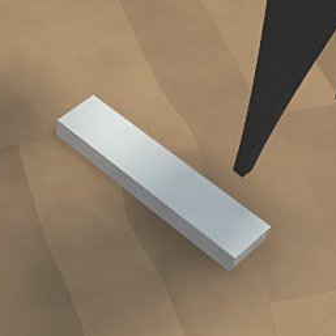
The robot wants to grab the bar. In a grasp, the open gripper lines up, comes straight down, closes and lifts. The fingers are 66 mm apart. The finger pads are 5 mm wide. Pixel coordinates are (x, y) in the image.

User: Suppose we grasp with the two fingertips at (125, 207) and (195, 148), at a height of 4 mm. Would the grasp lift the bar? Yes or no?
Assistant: Yes
